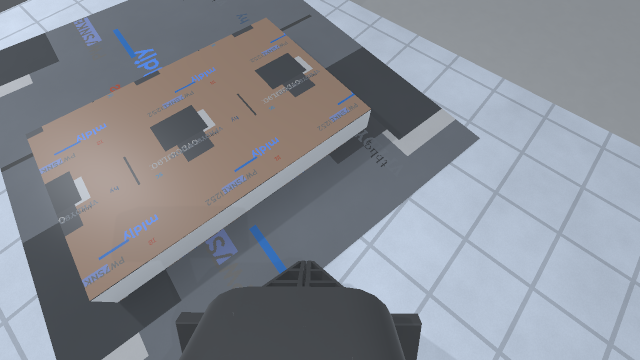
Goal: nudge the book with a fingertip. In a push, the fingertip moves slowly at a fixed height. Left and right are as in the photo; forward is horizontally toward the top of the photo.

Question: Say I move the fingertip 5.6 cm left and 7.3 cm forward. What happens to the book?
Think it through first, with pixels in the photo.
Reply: The push goes from [306, 265] to [231, 161].
In the photo, it goes mostly up.
The center of mass is at [207, 130]. Projected to the push's height, it's at [204, 126].
The push's line passes through the center of mass.
Pushing up, through the center of mass, slides it with almost no turn.
Answer: It slides along with almost no turn.

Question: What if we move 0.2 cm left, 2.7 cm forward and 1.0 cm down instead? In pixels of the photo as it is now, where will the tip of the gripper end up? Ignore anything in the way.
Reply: [305, 226]
